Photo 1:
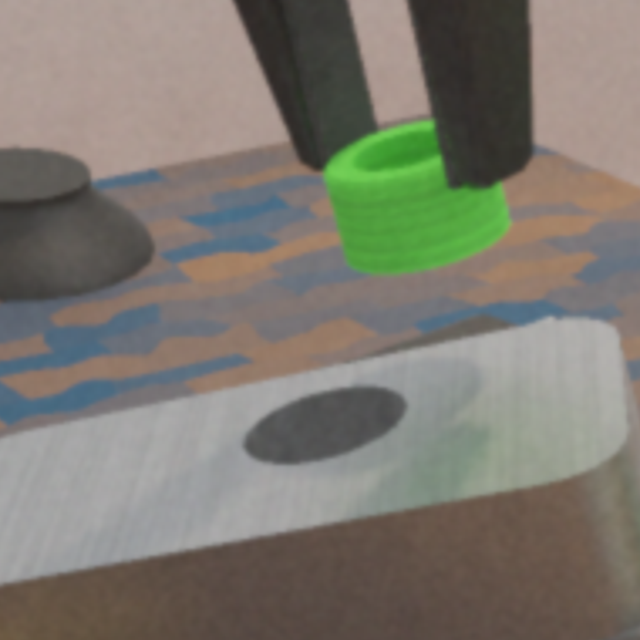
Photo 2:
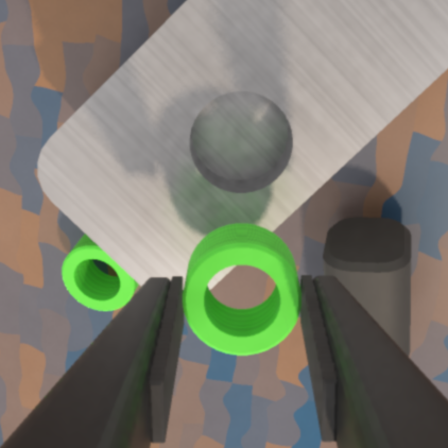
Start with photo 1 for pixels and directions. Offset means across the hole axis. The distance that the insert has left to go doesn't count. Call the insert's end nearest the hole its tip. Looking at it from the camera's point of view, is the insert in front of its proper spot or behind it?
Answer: behind
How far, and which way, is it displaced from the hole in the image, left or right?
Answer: 22.0 mm right
